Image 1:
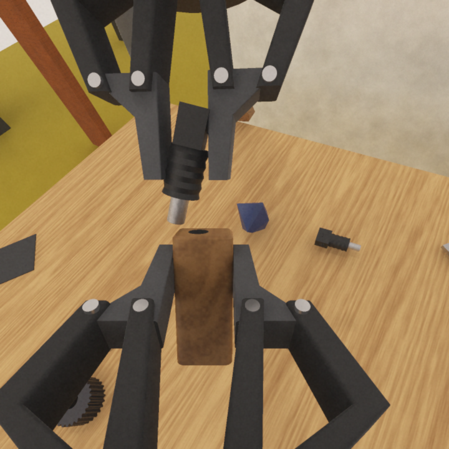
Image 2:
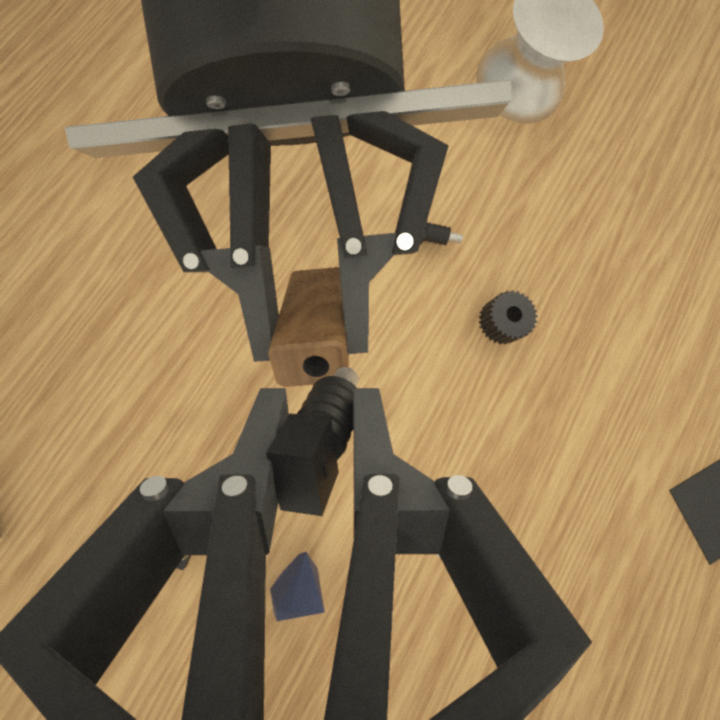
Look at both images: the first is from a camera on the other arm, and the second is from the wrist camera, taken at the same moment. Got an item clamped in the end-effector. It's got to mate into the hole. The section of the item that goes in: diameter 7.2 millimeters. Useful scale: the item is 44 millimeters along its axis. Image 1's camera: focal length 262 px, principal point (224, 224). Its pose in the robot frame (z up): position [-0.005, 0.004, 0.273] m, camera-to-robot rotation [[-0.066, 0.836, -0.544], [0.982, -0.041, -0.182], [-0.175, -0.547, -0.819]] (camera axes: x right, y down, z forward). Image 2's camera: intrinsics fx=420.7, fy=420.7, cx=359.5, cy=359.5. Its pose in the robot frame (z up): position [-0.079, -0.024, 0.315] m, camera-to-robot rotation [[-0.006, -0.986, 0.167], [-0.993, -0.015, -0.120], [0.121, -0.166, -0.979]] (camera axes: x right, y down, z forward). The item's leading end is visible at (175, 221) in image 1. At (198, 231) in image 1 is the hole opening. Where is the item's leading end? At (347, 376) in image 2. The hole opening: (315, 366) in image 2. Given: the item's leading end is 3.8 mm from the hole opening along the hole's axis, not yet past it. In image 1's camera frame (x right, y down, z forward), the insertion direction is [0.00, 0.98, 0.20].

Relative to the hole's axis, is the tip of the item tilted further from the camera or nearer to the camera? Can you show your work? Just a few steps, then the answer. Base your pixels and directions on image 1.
If it were straight, the item would be seen about 80° from end-on
It's seen about 71° from end-on
Its rear end leans 80 - 71 = 9° nearer to the camera, so its tip points further from the camera
So: Further
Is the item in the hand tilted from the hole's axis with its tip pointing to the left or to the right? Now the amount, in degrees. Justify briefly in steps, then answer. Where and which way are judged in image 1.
Tip at (175, 221)
30 mm back along its center line: (190, 147)
If it were straight, that would be at (172, 145)
The difference has a component of 17.2 px to the right
At about 2.67 px/mm, that's 17.2 / 2.67 = 6.4 mm
Its rear end leans asin(6.4 / 30) = 12° that way, so its tip points to the left
So: 12° left
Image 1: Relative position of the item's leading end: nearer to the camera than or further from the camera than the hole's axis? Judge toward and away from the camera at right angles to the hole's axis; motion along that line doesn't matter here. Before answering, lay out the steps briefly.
Image 1: tip at (175, 221), hole at (198, 231)
Image 2: tip at (347, 376), hole at (315, 366)
Let g be the gap along the axis, d the offset away from image 1's camera, and s the offset to the right in image 1
s ≈ -9.0 mm
In image 1 it looks 4.3 mm out along the axis: 0.98 g + 0.22 d + 0.01 s = 4.3
In image 2 it looks 1.9 mm out along the axis: 0.6 g + 0.74 d + 0.3 s = 1.9
Solving: g = 3.8 mm, d = 3.2 mm
So: Further
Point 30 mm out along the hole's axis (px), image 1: (197, 154)
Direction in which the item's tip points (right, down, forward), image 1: [-0.23, 0.93, 0.29]
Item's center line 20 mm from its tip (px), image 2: (327, 417)
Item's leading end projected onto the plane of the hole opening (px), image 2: (347, 369)
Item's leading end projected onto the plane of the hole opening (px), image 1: (176, 230)
